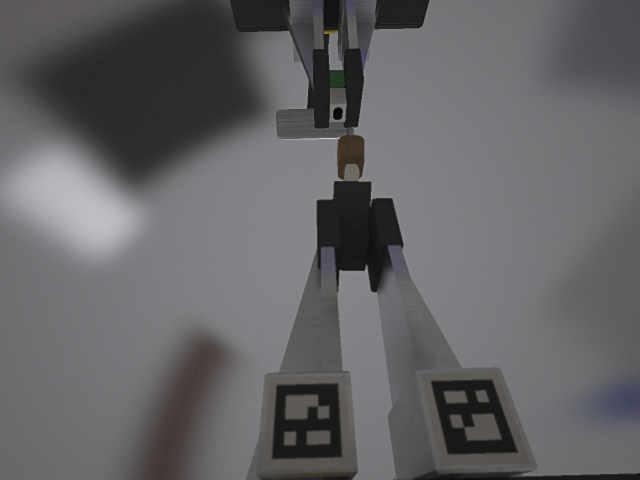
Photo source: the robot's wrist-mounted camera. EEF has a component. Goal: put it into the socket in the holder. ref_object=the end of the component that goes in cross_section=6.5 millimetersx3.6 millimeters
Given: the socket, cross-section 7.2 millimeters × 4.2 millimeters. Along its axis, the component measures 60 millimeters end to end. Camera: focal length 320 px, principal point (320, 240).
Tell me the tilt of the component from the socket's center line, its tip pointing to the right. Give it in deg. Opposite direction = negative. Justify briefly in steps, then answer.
Tip at (349, 133)
50 mm back along its center line: (352, 238)
If it were straight, that would be at (359, 239)
The difference has a component of 6.4 px to the left
At about 2.87 px/mm, that's 6.4 / 2.87 = 2.2 mm
Its tail end leans asin(2.2 / 50) = 3° that way, so its tip points to the right
Final answer: 3

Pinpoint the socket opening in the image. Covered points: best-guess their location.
(337, 113)

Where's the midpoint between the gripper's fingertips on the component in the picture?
(352, 225)

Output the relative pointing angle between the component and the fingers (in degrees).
13°

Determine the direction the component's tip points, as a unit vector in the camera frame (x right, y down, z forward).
[0.02, -0.89, 0.46]

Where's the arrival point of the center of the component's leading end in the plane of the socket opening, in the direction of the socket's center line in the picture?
(348, 113)
